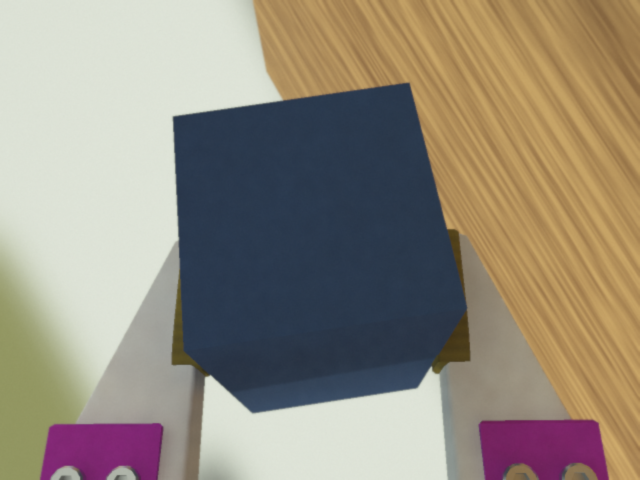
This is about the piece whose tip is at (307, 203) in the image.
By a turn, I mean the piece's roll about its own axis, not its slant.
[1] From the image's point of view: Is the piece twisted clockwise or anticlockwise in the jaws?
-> Anticlockwise

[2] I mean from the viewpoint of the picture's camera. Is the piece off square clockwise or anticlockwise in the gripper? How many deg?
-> Anticlockwise, 8°
